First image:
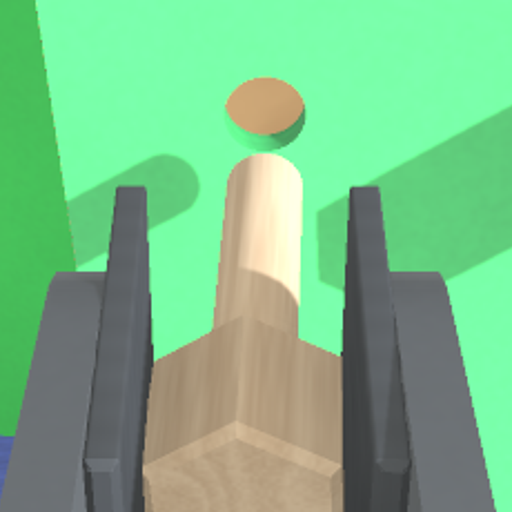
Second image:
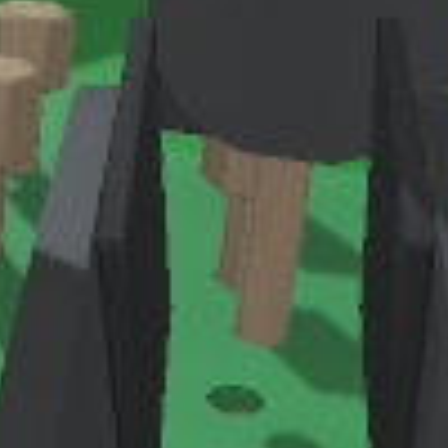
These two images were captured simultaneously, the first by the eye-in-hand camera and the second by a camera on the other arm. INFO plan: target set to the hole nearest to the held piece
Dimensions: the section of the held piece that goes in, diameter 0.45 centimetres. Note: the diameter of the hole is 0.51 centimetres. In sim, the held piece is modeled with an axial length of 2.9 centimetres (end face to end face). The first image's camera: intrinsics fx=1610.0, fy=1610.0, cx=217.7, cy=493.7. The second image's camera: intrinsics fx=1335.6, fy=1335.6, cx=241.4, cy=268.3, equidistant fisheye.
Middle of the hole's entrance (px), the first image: (264, 114)
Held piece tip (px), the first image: (264, 187)
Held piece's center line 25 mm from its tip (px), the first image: (246, 456)
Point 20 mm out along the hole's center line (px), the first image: (267, 297)
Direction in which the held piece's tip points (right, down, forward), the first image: [0.06, -0.66, 0.75]
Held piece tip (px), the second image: (259, 332)
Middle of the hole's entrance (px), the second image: (235, 400)
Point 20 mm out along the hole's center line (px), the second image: (267, 182)
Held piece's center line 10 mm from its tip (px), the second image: (275, 224)
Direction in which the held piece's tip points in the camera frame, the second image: [-0.12, 0.89, 0.44]
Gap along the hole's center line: 6.7 mm
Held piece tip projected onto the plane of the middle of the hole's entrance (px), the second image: (249, 402)
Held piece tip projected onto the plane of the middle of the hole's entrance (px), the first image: (263, 131)
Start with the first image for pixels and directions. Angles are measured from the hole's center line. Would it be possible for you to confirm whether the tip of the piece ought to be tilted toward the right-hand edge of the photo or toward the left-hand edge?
It ought to be tilted toward the left-hand edge.
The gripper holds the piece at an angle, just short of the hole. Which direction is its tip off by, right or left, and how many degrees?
Right, 2.3 degrees
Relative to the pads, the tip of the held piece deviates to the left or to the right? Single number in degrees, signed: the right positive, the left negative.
2.3
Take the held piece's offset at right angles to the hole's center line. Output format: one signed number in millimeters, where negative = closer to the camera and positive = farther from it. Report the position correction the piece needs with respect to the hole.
-1.2
